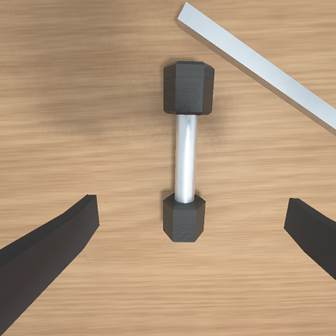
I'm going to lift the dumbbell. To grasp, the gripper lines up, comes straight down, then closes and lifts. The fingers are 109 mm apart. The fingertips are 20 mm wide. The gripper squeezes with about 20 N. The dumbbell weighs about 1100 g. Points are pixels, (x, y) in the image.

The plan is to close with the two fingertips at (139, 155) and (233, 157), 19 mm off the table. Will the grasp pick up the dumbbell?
Yes.
